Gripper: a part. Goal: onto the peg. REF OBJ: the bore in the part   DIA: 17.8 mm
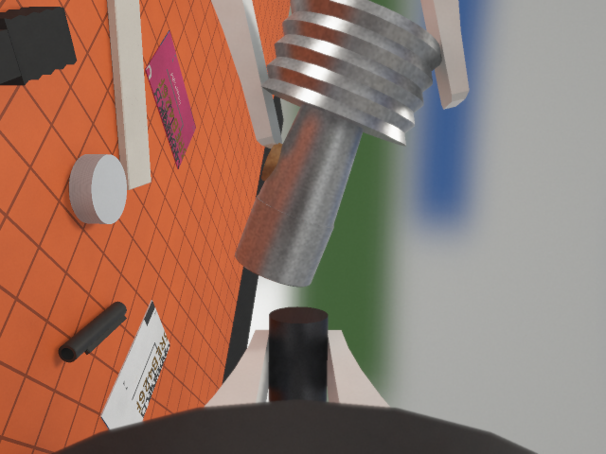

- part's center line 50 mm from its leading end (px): (341,95)

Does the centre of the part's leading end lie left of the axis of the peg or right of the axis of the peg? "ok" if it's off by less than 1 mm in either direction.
left

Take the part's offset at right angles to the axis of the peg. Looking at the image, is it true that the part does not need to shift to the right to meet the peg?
No
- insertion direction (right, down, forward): [-0.01, 0.99, 0.11]

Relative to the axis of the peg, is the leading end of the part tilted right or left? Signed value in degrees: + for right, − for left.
-20.6
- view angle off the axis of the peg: 73.7 deg
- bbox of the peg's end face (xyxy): [268, 306, 328, 323]
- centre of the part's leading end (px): (272,268)
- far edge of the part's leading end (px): (275,258)
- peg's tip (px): (298,314)
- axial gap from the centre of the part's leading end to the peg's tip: 0.0137 m

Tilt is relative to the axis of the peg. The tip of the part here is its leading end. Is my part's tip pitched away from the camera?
Yes.

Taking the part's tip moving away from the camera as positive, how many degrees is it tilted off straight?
5.3°
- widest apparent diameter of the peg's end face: 59 px
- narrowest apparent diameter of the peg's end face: 17 px
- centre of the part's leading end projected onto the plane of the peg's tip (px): (272,316)
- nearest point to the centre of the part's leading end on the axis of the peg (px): (299,267)
